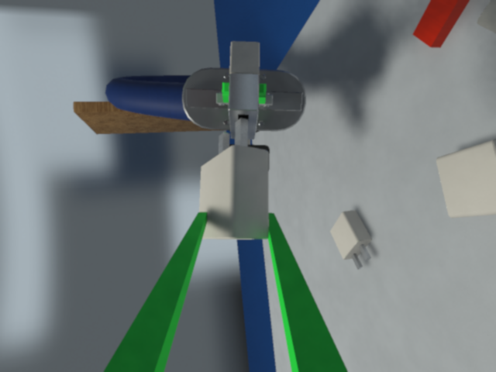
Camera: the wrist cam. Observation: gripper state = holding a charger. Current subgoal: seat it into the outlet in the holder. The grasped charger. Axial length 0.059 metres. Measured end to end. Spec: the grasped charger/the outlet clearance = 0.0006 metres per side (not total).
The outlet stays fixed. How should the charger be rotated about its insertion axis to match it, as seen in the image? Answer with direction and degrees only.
counterclockwise 26.8 degrees
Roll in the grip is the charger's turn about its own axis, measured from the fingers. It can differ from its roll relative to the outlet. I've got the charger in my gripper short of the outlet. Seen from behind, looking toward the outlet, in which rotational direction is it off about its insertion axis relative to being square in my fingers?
Clockwise
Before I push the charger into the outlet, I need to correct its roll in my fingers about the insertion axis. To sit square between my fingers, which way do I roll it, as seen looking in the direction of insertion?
Counterclockwise
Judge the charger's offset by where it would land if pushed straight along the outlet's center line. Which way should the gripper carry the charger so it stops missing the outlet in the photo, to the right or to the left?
It should carry it to the right.
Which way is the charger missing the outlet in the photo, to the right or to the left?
It's missing it to the left.
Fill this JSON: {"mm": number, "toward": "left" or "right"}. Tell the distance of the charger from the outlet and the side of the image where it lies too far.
{"mm": 6, "toward": "left"}
